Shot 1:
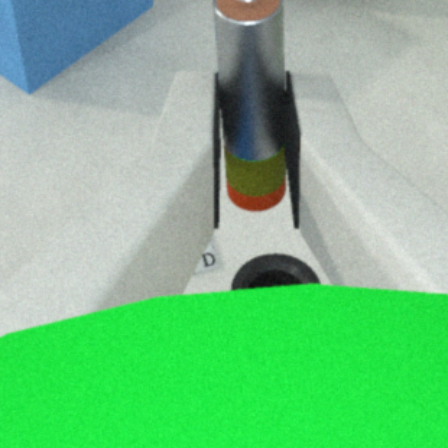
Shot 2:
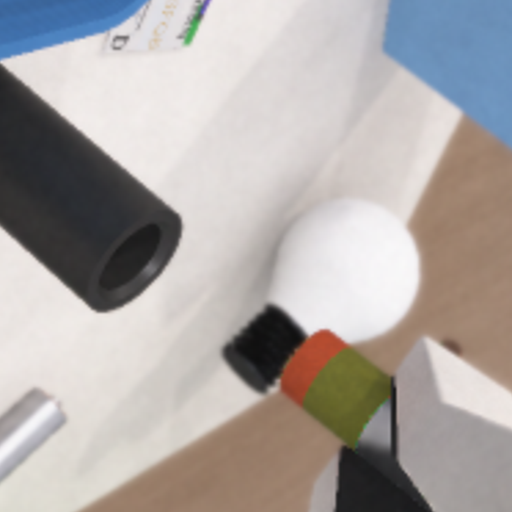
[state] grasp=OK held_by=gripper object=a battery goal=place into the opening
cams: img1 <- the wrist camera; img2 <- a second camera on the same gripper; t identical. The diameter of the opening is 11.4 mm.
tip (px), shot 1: [256, 189]
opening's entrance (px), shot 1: [276, 291]
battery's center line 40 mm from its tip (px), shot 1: [249, 19]
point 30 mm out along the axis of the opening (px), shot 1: [281, 190]
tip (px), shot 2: [303, 359]
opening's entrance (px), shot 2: [135, 261]
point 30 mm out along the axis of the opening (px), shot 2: [293, 399]
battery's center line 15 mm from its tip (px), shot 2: [389, 427]
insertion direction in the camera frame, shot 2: [-0.74, -0.61, 0.28]
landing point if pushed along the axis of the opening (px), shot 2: [162, 238]
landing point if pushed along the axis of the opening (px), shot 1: [254, 278]
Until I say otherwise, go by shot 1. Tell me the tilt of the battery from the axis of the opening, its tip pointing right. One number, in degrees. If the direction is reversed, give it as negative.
2
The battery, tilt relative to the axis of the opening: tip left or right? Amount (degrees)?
right, 2°
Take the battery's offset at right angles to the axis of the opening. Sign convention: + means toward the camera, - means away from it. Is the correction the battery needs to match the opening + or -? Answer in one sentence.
The correction is +.
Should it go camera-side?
Yes.
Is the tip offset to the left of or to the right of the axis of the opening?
left
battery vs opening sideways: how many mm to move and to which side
4.3 mm, right
